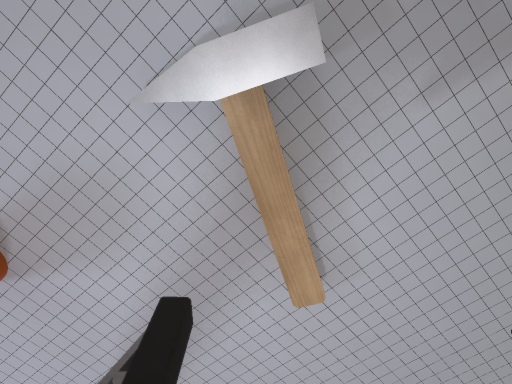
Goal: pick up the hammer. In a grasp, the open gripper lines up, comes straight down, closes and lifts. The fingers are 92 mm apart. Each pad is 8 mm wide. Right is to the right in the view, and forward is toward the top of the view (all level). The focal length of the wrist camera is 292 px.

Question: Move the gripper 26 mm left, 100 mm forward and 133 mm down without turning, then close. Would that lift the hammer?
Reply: No.

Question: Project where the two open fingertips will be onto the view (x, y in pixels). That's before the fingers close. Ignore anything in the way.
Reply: (185, 5) and (343, 7)

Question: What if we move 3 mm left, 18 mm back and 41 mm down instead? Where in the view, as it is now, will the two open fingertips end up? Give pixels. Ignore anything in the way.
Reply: (209, 271) and (419, 276)

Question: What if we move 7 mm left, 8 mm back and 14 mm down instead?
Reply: (182, 298) and (452, 305)
